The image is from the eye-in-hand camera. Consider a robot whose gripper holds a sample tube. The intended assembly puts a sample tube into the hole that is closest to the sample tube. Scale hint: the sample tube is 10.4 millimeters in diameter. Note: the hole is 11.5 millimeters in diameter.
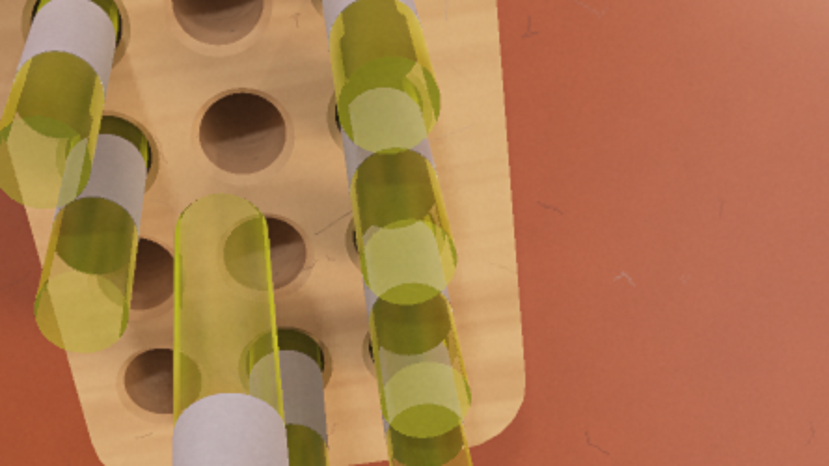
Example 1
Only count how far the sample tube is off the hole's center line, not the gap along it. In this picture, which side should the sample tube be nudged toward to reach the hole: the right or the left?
It should be nudged toward the right.
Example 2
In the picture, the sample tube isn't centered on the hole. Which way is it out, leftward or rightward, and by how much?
Leftward, 2.5 mm
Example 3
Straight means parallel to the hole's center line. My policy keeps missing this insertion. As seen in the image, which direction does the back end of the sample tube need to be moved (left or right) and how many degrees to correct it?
Left, 2 degrees
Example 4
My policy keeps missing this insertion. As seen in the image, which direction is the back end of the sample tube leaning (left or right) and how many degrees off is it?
Right, 2 degrees
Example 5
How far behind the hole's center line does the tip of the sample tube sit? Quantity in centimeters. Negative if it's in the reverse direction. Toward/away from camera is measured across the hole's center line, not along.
-0.35
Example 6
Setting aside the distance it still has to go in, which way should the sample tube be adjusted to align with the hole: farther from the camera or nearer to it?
Farther
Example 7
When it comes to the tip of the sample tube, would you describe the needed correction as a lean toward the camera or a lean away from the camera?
Away
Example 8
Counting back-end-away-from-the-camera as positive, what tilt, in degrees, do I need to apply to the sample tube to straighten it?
-4 degrees
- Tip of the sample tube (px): (221, 230)
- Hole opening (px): (242, 137)
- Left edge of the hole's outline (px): (198, 137)
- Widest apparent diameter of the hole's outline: 88 px
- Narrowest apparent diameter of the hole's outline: 81 px
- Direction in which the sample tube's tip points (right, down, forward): [-0.03, -0.63, 0.77]
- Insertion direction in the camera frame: [0.00, -0.57, 0.82]
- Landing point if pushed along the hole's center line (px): (223, 112)
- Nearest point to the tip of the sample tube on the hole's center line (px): (243, 258)
